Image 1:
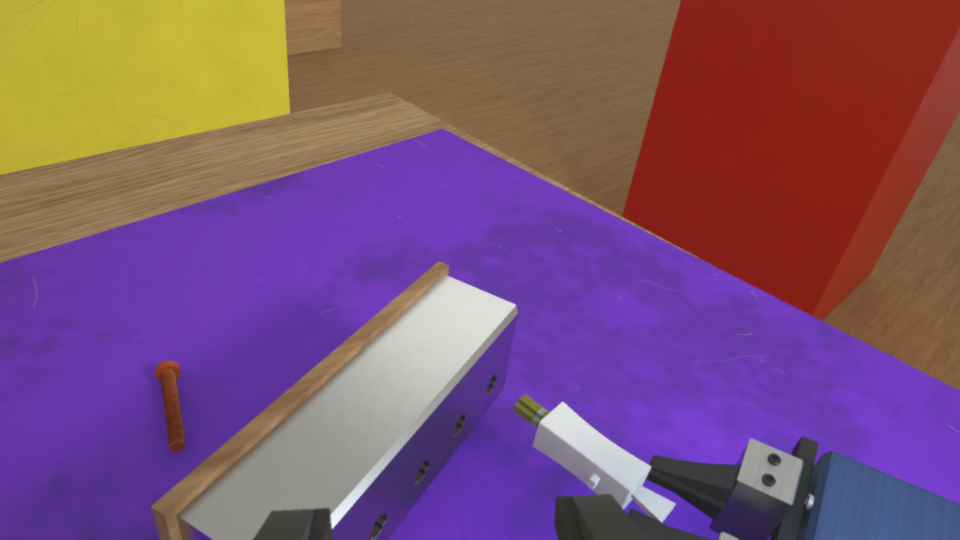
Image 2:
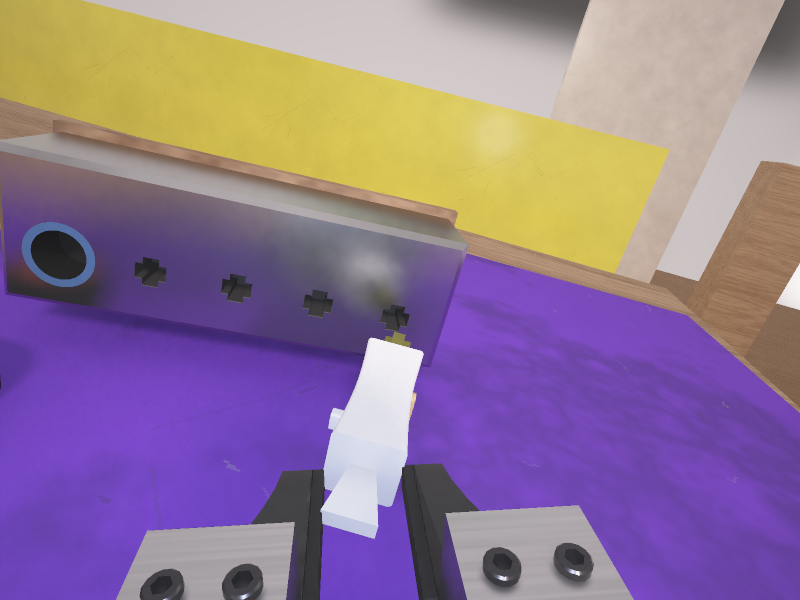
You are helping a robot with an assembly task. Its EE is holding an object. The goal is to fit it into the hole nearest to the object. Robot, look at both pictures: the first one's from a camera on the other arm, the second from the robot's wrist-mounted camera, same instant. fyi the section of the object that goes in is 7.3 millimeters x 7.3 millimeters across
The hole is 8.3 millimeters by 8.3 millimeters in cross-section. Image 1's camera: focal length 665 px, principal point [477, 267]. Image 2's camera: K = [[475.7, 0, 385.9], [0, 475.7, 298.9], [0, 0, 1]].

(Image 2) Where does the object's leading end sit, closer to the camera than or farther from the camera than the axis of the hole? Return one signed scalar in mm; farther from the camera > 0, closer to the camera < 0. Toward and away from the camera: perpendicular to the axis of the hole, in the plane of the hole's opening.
2.0
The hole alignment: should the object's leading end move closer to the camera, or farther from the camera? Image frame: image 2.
Closer
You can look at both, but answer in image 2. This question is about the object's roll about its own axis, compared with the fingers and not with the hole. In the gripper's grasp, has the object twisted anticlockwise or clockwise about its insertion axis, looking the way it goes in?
Clockwise
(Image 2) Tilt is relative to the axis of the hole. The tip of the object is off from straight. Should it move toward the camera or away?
toward
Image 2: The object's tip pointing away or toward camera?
away
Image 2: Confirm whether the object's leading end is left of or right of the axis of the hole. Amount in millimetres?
Left, 1.0 mm
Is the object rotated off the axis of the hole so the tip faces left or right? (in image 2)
Right
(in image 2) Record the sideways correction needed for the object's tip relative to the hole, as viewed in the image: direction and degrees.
Left, 13°
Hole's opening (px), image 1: [491, 384]
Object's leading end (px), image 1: [519, 402]
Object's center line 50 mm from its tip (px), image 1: [632, 488]
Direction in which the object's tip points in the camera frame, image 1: [-0.73, -0.49, 0.47]
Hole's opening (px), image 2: [395, 318]
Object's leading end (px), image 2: [397, 343]
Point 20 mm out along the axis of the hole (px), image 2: [402, 350]
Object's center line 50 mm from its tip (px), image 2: [363, 466]
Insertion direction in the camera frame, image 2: [-0.08, -0.39, 0.92]
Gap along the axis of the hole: 12.4 mm
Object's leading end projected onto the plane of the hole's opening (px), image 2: [393, 324]
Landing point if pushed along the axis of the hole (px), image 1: [490, 388]
